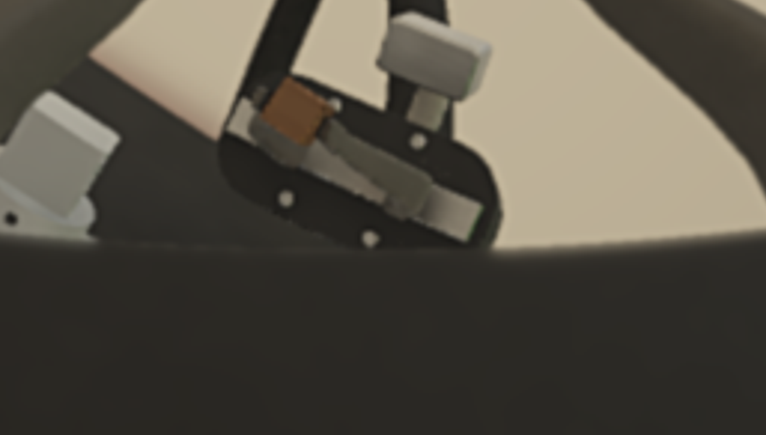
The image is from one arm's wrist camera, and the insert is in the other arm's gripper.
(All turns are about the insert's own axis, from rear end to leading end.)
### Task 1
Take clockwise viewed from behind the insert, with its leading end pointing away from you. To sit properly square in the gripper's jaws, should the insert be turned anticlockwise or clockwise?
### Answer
Clockwise
